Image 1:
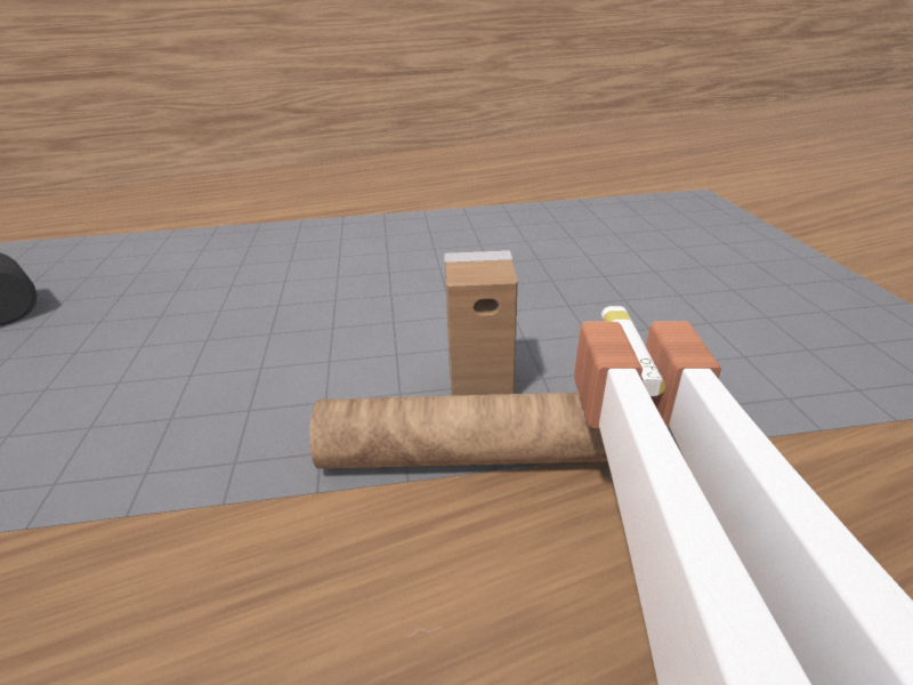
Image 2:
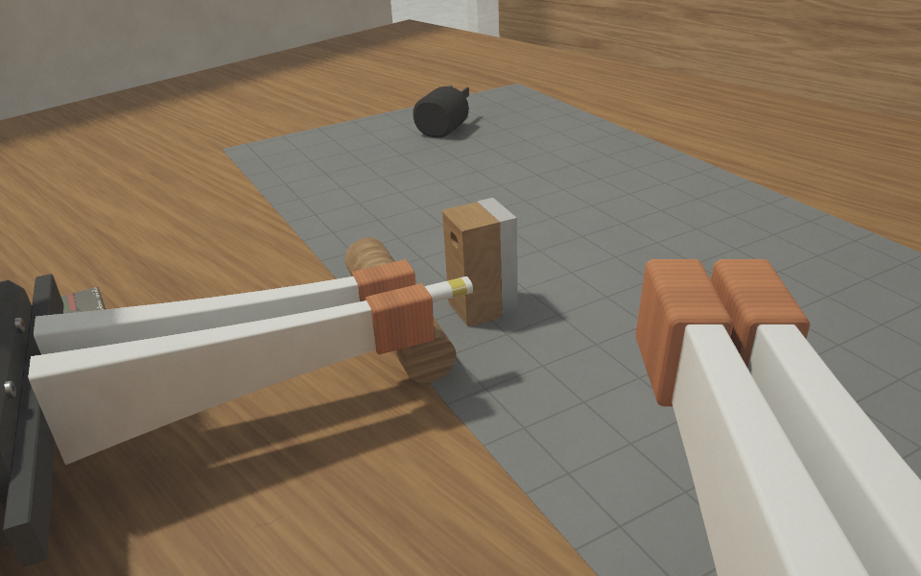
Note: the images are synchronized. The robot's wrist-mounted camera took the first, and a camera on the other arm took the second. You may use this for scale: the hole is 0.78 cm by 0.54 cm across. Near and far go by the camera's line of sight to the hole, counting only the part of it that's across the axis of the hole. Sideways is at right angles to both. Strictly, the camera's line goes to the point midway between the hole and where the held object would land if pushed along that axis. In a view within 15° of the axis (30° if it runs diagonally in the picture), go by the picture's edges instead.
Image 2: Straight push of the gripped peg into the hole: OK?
No. Shift the gripped peg 18 mm toward the top of the picture and 32 mm away from the viewer. Then slide it straight in.
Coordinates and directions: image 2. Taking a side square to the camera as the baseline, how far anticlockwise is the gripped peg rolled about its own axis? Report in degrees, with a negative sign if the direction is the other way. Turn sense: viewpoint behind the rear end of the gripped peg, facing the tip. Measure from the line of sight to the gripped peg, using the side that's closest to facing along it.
-34.4
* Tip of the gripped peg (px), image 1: (613, 314)
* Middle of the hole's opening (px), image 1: (486, 307)
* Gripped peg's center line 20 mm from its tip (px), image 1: (631, 350)
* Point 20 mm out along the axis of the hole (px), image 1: (492, 341)
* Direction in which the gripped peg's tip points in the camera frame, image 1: [0.00, -0.53, 0.85]
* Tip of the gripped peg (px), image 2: (469, 284)
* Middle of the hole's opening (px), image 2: (454, 239)
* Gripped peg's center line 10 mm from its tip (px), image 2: (443, 290)
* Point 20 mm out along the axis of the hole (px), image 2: (407, 251)
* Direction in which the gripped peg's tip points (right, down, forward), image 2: [0.93, -0.23, 0.29]
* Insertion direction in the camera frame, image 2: [0.92, -0.24, 0.32]
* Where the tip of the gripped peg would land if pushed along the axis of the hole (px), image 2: (493, 278)
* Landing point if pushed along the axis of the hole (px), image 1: (605, 298)
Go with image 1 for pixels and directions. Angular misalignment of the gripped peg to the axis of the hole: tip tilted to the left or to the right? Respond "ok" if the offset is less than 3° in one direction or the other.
ok
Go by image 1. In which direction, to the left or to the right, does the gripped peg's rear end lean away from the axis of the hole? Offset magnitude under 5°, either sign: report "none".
none
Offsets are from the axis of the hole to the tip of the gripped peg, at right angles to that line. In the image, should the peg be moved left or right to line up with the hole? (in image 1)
Left
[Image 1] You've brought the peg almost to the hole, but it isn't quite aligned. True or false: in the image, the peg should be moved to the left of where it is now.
True
